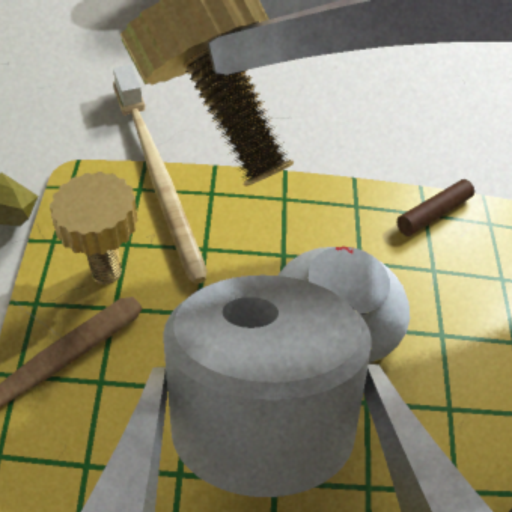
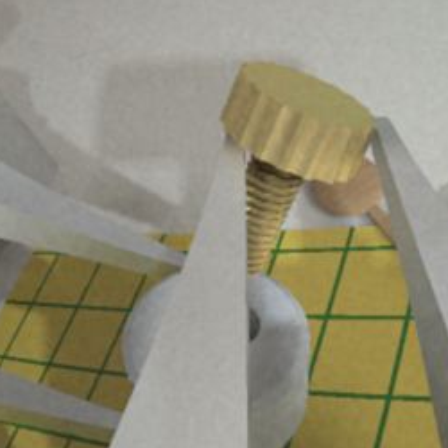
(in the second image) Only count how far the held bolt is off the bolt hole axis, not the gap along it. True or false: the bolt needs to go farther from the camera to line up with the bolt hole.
True

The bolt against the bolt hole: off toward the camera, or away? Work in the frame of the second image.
toward the camera

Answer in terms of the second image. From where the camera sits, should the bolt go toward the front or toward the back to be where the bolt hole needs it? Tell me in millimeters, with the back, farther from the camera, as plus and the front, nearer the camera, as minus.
+4.3 mm

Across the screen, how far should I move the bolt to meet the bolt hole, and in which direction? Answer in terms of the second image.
1.4 mm to the left

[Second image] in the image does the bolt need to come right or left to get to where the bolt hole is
left

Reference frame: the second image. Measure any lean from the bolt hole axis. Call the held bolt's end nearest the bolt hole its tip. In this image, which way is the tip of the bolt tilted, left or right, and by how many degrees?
Left, 26 degrees

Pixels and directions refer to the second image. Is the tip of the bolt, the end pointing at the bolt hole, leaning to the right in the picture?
No

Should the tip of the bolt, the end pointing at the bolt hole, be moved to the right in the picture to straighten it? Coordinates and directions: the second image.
Yes

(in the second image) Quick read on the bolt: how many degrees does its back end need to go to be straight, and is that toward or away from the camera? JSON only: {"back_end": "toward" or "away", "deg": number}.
{"back_end": "toward", "deg": 20}

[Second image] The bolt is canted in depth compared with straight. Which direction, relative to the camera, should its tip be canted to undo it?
Away from the camera

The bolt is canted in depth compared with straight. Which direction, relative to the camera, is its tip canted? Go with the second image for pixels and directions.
Toward the camera
